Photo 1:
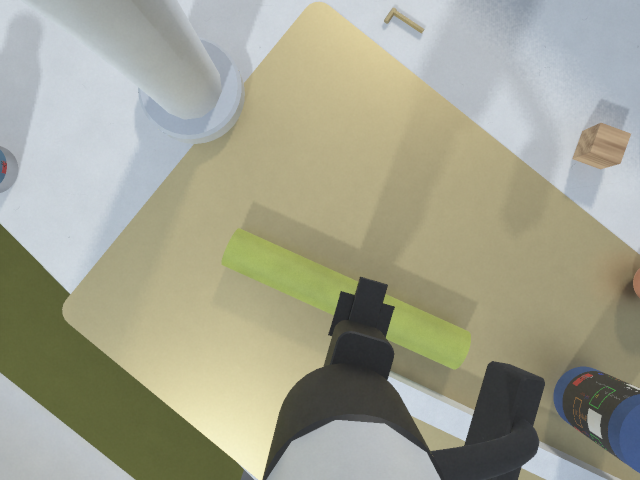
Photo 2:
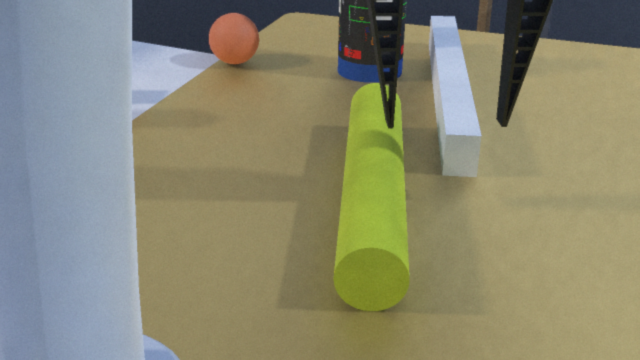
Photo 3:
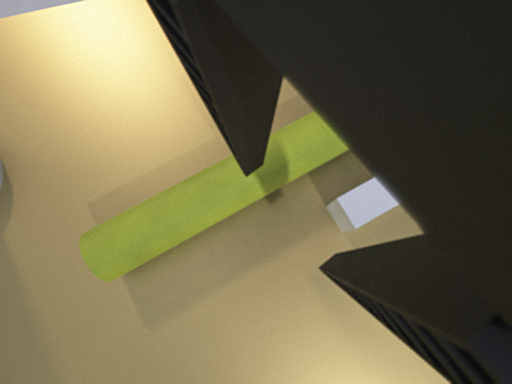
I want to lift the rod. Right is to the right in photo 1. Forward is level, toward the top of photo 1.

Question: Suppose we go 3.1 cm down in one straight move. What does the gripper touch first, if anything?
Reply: The rod
